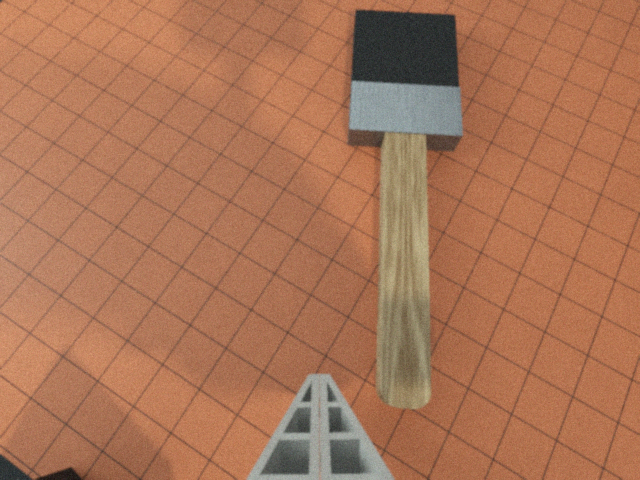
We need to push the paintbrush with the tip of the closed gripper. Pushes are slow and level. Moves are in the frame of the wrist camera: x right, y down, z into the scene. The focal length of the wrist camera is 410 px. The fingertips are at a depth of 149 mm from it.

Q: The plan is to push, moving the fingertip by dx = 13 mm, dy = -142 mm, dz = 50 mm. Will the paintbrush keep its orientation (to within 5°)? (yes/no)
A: yes

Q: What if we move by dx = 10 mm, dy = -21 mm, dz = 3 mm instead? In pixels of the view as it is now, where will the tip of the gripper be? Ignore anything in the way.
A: [345, 330]

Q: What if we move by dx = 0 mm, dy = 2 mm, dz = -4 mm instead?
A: [319, 400]
